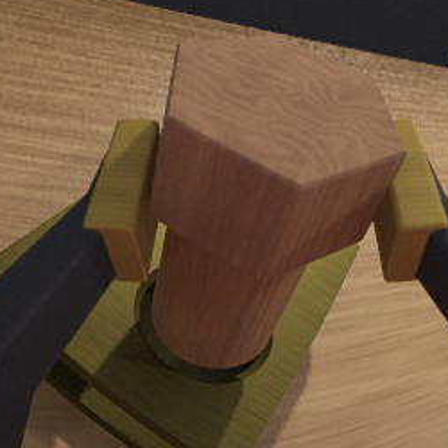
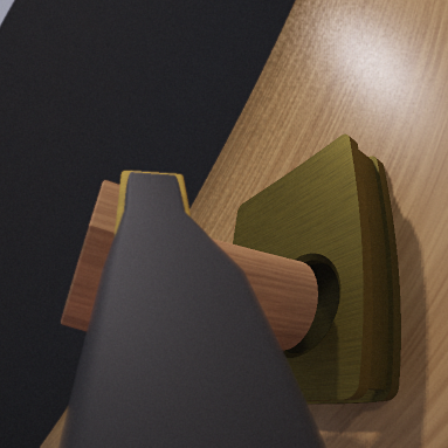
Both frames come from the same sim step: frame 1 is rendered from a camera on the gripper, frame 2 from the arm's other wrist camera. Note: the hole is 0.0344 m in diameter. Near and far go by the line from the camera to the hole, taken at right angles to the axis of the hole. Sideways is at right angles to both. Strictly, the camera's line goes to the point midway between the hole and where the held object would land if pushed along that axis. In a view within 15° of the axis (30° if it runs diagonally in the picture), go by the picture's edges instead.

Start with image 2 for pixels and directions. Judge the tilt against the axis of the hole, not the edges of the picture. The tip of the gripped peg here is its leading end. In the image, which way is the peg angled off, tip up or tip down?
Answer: Tip up
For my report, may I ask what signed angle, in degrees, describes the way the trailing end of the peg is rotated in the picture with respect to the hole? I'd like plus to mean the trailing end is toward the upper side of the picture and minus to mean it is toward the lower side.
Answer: -8°
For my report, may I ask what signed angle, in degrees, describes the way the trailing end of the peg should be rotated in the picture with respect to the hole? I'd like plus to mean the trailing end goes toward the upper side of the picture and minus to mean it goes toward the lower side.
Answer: +8°
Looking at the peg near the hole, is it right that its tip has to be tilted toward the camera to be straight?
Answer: No
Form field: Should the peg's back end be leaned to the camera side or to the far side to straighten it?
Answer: The back end should be leaned 7° to the camera side.
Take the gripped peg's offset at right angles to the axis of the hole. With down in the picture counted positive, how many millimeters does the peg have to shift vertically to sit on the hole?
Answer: -1.3 mm
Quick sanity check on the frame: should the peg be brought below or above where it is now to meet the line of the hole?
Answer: Above
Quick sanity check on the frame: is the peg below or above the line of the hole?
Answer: Below
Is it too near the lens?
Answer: Yes
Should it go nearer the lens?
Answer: No
